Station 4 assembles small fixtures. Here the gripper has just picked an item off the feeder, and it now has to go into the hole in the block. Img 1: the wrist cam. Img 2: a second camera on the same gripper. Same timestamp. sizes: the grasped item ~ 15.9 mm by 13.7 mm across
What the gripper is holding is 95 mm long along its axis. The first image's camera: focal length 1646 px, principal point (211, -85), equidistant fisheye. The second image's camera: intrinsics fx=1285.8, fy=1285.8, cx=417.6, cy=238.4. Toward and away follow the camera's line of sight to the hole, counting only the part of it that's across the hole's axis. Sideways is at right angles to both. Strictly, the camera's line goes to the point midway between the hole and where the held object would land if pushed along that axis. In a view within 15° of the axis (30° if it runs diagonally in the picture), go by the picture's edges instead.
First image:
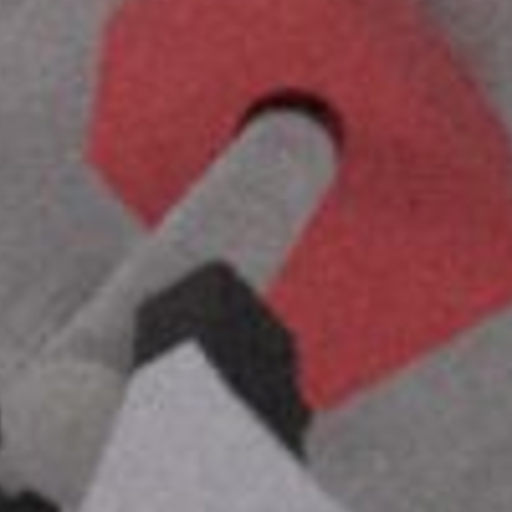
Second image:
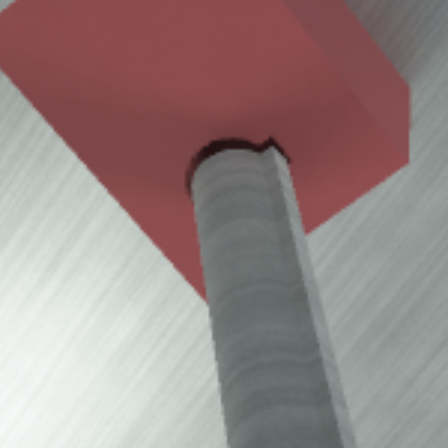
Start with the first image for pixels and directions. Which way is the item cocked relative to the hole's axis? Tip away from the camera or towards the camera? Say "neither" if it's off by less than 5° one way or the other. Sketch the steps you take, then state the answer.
Tip at (285, 160)
50 mm back along its center line: (202, 272)
If it were straight, that would be at (301, 388)
The difference has a component of 106.3 px towards the camera
At about 7.36 px/mm, that's 106.3 / 7.36 = 14.4 mm
Its rear end leans asin(14.4 / 50) = 17° that way, so its tip points away from the camera
Answer: away
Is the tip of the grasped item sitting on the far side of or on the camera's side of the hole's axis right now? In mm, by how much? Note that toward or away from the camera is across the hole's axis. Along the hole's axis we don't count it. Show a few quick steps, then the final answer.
The first image: tip at (285, 160), hole at (290, 138)
The second image: tip at (235, 185), hole at (233, 183)
Let g be the gap along the axis, d the offset away from the first image's camera, and s the offset to the right in the first image
s ≈ -0.9 mm
In the first image it looks 3.0 mm out along the axis: 0.5 g + 0.87 d = 3.0
In the second image it looks 0.2 mm out along the axis: 0.36 g - 0.82 d + 0.45 s = 0.2
Solving: g = 4.1 mm, d = 1.1 mm
Answer: far side, 1.1 mm
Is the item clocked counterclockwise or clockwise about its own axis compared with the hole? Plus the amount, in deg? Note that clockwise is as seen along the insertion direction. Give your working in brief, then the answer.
Across its tip, its midline runs from (257, 119) to (313, 201)
Matched to the hole, that would run from (257, 119) to (313, 201)
So it's rolled about 0°
Answer: 0°
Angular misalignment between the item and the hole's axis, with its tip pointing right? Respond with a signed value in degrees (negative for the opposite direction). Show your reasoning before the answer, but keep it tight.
Tip at (285, 160)
50 mm back along its center line: (202, 272)
If it were straight, that would be at (301, 388)
The difference has a component of 89.2 px left
At about 9.22 px/mm, that's 89.2 / 9.22 = 9.7 mm
Its rear end leans asin(9.7 / 50) = 11° that way, so its tip points right
Answer: 11
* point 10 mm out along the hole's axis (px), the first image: (293, 175)
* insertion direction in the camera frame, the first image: [0.00, -0.37, 0.93]
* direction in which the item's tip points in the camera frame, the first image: [0.22, -0.10, 0.97]
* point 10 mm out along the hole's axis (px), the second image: (225, 204)
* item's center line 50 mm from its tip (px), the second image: (275, 404)
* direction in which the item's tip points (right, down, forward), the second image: [-0.22, -0.60, 0.77]
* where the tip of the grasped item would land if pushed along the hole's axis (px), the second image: (238, 176)
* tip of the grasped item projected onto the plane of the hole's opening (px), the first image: (284, 145)
